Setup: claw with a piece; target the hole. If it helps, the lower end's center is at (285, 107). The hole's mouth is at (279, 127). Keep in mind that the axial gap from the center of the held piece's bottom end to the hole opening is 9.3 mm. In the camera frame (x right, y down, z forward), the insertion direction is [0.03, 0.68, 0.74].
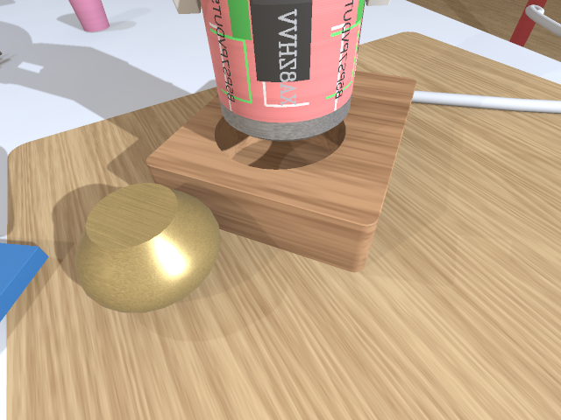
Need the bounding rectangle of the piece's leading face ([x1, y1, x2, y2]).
[228, 80, 343, 141]

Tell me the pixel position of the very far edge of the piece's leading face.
(284, 80)

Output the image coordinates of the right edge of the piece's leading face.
(343, 105)

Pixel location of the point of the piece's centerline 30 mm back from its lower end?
(283, 18)

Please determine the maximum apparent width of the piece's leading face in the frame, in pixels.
115 px

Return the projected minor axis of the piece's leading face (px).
60 px

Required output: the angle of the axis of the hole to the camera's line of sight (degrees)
57°

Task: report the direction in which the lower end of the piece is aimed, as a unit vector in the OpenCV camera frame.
[0.03, 0.67, 0.74]

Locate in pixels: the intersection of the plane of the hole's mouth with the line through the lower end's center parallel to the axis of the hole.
(285, 128)
